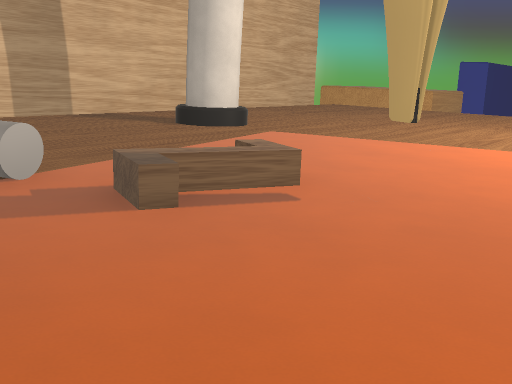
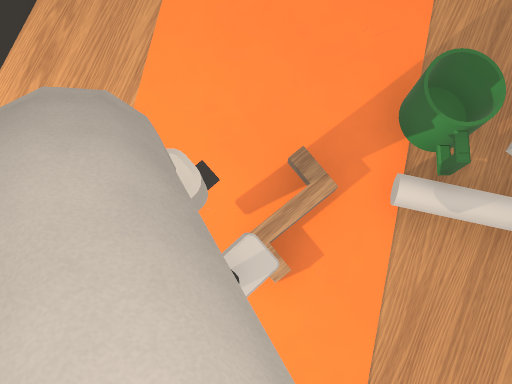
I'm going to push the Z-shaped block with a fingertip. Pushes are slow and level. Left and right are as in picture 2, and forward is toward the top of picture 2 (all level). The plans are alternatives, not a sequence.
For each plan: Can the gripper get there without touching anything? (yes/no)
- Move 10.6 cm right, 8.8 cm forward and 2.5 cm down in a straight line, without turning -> no
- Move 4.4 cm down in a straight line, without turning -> no
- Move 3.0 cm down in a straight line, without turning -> yes
